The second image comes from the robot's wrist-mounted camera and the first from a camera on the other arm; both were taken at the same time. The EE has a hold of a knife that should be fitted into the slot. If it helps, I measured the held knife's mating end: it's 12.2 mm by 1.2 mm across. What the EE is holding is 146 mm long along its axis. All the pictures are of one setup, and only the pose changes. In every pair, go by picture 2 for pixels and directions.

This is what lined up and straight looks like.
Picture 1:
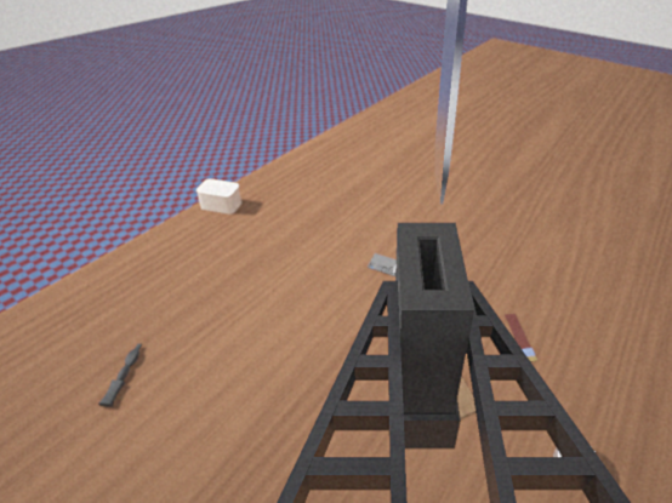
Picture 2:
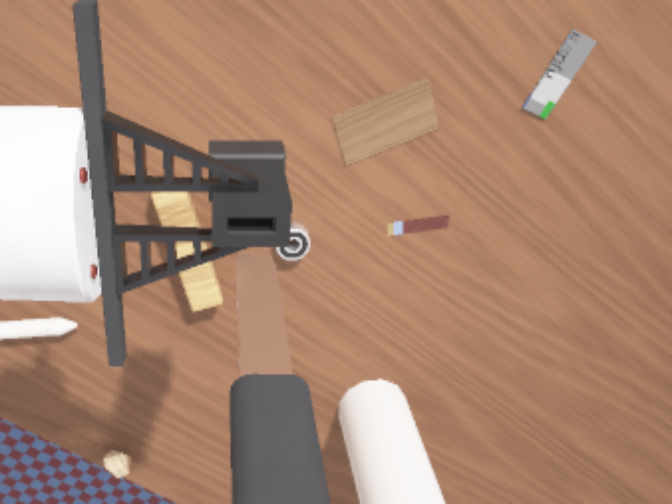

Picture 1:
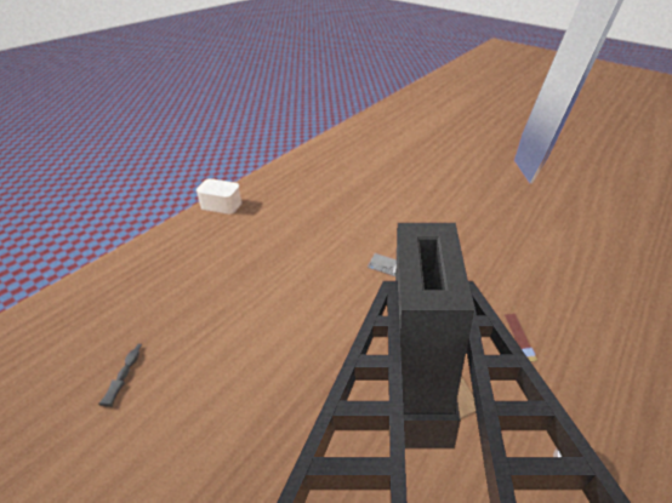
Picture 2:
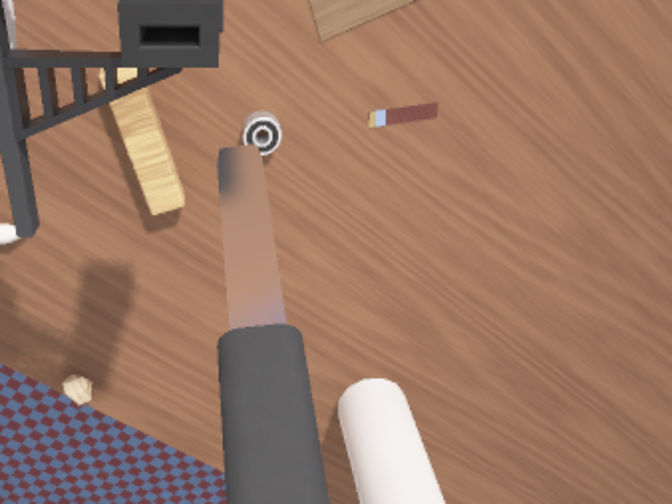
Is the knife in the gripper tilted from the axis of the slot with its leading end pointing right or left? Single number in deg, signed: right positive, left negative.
-3
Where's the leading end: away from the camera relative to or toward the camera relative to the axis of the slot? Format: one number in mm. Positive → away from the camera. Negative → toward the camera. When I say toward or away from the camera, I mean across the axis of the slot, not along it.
23.9
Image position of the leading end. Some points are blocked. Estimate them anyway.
[238, 147]
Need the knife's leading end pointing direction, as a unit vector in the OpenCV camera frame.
[-0.03, -0.78, 0.63]

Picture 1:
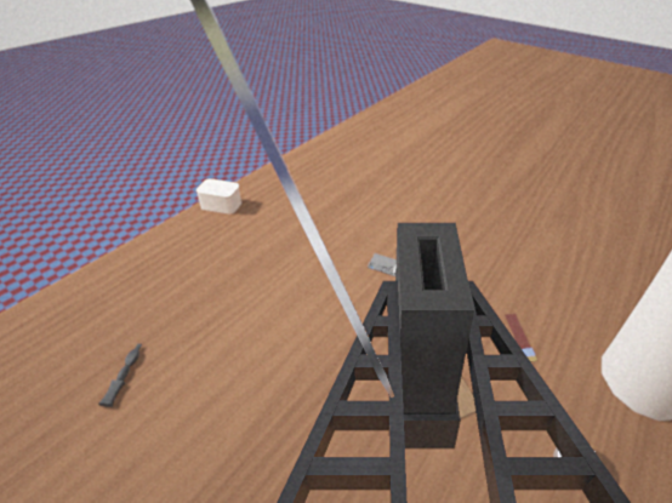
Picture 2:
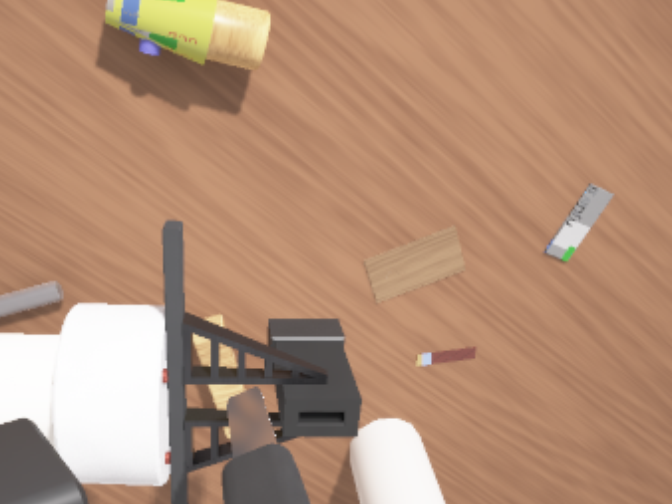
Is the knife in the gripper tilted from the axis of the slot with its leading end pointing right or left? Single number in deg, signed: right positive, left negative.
-4
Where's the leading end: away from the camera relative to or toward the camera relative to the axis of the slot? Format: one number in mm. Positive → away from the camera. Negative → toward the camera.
-17.3
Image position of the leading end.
[242, 392]
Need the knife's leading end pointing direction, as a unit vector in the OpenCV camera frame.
[-0.01, -0.25, 0.97]

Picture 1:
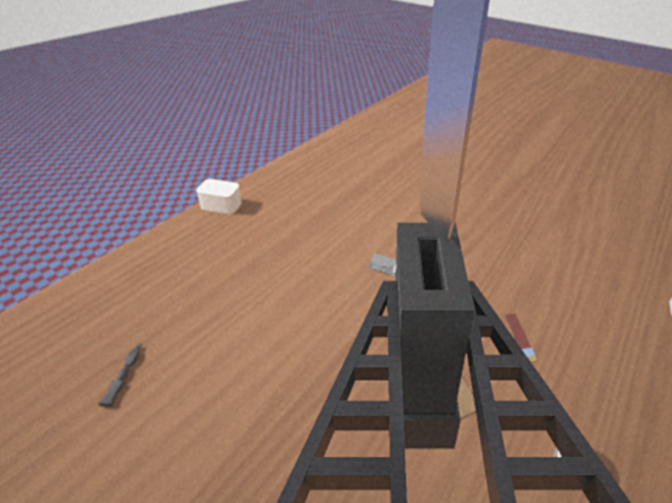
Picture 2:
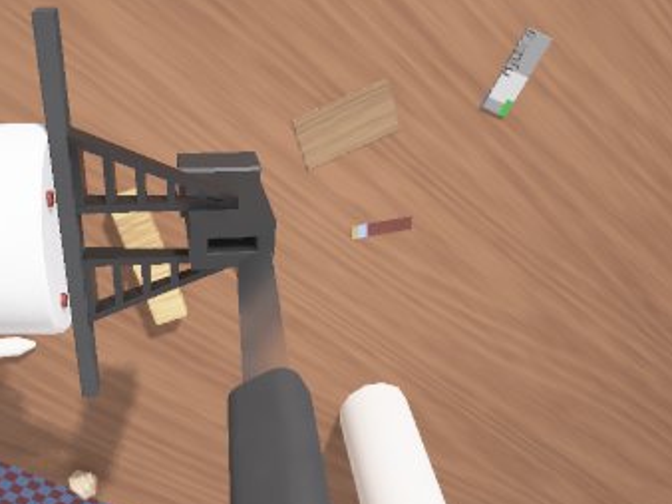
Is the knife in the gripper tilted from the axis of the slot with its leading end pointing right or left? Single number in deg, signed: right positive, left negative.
5
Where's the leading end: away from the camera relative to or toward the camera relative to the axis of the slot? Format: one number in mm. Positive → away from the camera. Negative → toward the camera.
2.5
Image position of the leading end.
[254, 254]
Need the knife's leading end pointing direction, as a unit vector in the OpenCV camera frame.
[0.01, -0.58, 0.81]
